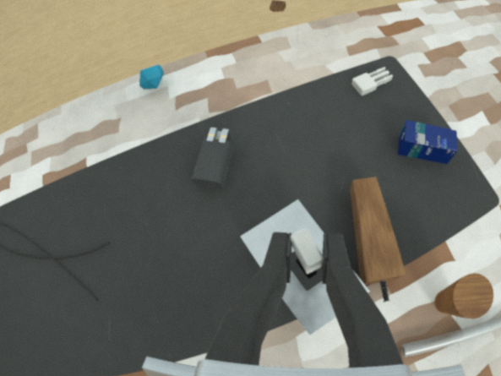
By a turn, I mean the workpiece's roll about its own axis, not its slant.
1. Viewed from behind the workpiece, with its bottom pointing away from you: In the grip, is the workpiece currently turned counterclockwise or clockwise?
Counterclockwise

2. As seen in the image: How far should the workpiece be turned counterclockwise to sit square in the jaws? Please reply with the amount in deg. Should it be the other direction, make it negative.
-29.8

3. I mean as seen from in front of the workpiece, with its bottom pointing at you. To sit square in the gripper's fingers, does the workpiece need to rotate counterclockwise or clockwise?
Counterclockwise
